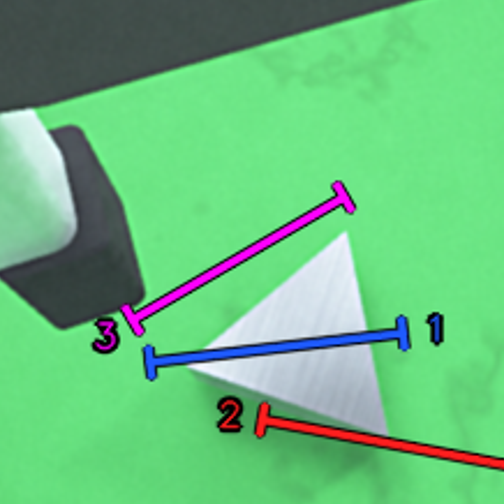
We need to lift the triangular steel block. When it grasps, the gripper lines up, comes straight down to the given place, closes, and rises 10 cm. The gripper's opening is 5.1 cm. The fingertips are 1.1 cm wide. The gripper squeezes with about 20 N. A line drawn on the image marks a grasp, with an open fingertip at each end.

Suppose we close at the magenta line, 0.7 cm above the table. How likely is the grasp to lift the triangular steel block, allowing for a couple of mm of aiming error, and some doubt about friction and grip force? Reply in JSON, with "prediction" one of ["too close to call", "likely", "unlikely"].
{"prediction": "unlikely"}
